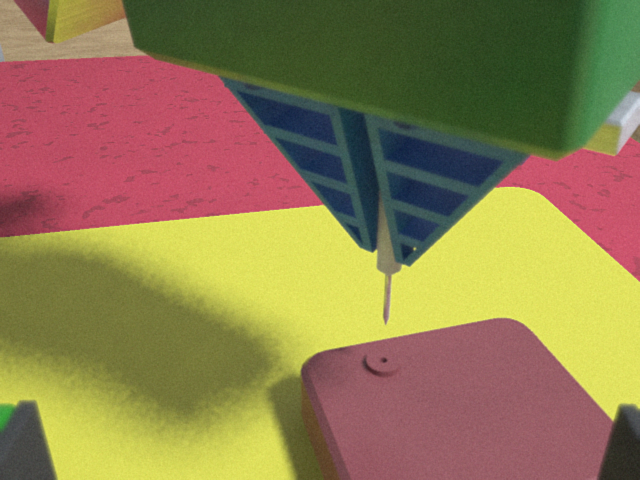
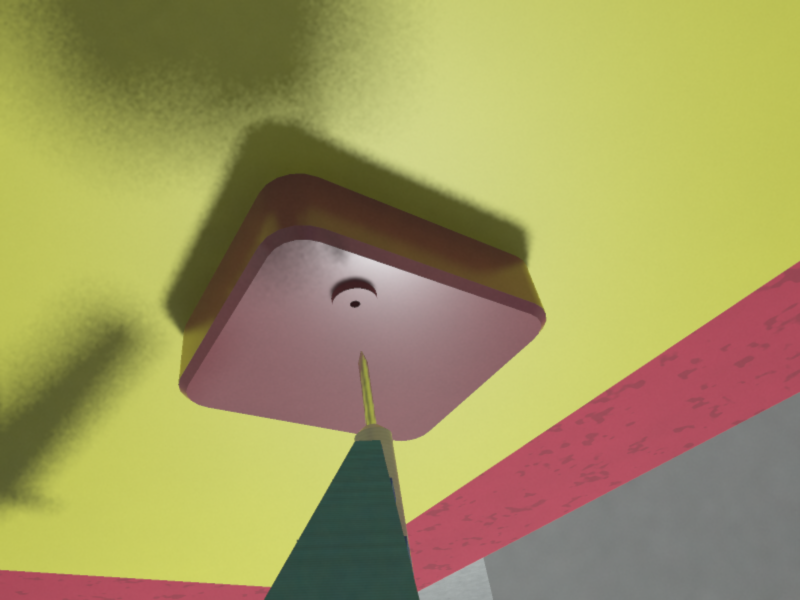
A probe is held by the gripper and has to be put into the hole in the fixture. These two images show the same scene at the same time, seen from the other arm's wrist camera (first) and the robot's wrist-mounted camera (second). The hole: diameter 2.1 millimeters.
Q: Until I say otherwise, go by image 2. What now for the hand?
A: It's lined up and straight, so push it straight in.
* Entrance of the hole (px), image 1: [383, 360]
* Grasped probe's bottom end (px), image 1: [385, 325]
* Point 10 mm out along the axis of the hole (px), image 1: [385, 330]
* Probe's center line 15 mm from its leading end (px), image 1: [388, 276]
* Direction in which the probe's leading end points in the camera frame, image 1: [0.00, 0.86, 0.51]
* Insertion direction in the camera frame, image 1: [0.00, 0.86, 0.51]
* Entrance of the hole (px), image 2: [355, 304]
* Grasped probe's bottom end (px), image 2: [361, 351]
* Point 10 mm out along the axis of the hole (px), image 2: [360, 343]
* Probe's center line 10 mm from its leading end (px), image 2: [367, 396]
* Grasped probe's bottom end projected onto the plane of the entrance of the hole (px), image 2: [354, 304]
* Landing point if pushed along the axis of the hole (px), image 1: [383, 360]
